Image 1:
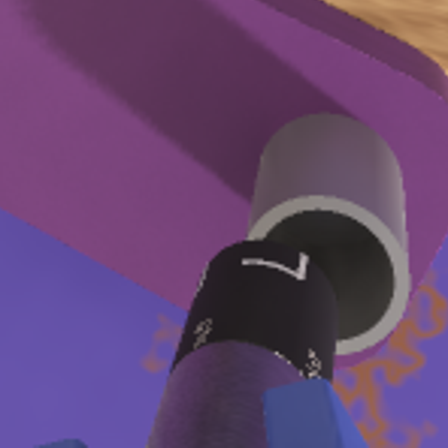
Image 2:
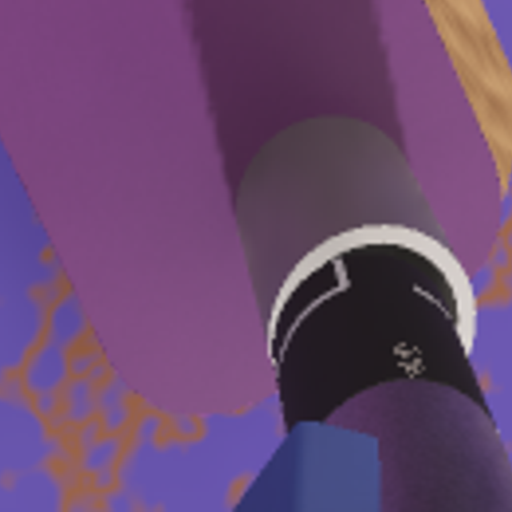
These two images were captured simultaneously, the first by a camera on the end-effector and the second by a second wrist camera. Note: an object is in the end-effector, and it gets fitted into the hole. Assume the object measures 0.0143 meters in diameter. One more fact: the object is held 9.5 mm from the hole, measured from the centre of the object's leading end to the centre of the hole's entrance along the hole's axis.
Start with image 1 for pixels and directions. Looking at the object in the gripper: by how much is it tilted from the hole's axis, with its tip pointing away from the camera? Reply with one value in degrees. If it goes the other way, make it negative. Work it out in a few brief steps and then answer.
If it were straight, the object would be seen about 31° from end-on
It's seen about 32° from end-on
Its back end leans 32 - 31 = 1° away from the camera, so its tip points toward the camera
=> -1

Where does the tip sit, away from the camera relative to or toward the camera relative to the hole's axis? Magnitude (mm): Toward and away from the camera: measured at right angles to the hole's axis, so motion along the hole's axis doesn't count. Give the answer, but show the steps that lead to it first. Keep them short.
Image 1: tip at (267, 304), hole at (324, 275)
Image 2: tip at (362, 339), hole at (373, 328)
Let g be the gap along the axis, d the offset away from image 1's camera, and s the offset to the right in image 1
s ≈ -5.5 mm
In image 1 it looks 3.5 mm out along the axis: 0.49 g + 0.87 d + 0.03 s = 3.5
In image 2 it looks -1.1 mm across the axis (right is positive): -0.92 d + 0.4 s = -1.1
Solving: g = 9.6 mm, d = -1.2 mm
=> 1.2 mm toward

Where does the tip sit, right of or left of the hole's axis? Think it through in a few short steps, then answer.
Tip at (267, 304), hole at (324, 275)
Gap along the axis ≈ 9.5 mm
Pushed straight in, it lands at (274, 256)
Its miss has a component of 52.0 px left
Scale that way ≈ 9.44 px/mm
Offset = 52.0 / 9.44 = 5.5 mm
=> Left

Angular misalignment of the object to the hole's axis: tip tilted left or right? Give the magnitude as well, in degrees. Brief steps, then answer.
Tip at (267, 304)
10 mm back along its center line: (254, 365)
If it were straight, that would be at (259, 364)
The difference has a component of 4.8 px left
At about 10.96 px/mm, that's 4.8 / 10.96 = 0.4 mm
Its back end leans asin(0.4 / 10) = 2° that way, so its tip points right
=> 2° right
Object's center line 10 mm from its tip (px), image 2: (384, 415)
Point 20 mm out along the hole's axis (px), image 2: (432, 481)
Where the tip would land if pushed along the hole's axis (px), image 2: (339, 276)

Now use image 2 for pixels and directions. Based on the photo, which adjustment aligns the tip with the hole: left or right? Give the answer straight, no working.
Right
